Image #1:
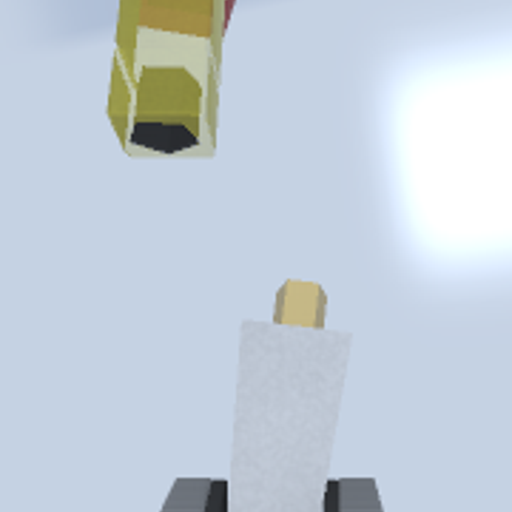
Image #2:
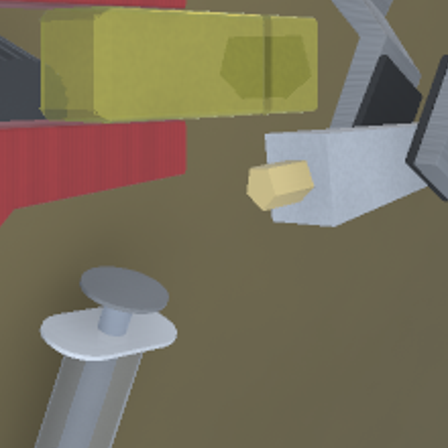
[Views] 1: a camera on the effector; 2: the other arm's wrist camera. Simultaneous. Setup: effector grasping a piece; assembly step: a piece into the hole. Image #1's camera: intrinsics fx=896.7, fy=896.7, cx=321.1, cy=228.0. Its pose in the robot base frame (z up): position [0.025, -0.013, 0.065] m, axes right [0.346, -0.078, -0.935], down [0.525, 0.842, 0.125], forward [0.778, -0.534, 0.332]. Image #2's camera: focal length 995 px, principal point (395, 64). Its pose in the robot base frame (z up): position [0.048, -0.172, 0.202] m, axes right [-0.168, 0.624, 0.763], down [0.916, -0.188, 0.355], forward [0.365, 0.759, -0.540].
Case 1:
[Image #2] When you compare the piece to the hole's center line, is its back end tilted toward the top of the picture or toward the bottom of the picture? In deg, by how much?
4° up
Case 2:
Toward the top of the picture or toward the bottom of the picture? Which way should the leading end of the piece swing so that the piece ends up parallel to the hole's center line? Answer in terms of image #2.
Up
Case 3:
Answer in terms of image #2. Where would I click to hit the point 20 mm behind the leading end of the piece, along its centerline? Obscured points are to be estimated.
(349, 167)
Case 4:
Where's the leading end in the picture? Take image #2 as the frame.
(260, 187)
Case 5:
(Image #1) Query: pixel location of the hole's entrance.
(163, 137)
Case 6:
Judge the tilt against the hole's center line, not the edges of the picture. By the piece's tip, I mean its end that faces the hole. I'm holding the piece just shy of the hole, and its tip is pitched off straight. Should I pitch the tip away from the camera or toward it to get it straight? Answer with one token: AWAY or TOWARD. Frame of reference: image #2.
TOWARD
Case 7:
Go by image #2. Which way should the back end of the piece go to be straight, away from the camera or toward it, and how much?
Away from the camera, 6 degrees.
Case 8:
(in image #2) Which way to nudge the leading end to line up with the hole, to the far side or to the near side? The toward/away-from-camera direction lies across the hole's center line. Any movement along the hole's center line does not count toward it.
Near side
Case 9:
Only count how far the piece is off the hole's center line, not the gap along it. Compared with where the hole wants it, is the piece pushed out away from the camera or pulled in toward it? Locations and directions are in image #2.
Pushed out
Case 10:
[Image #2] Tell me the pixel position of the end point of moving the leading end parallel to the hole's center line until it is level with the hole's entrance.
(195, 196)
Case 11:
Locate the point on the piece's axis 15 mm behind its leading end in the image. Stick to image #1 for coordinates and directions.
(289, 394)
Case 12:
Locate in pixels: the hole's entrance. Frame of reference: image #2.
(285, 64)
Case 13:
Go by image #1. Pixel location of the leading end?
(302, 288)
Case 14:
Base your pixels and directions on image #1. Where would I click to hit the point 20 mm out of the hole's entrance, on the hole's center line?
(149, 290)
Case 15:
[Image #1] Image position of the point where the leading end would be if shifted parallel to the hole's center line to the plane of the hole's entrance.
(304, 200)
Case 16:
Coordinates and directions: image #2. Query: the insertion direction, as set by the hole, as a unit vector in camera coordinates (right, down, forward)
[-0.59, 0.00, -0.81]
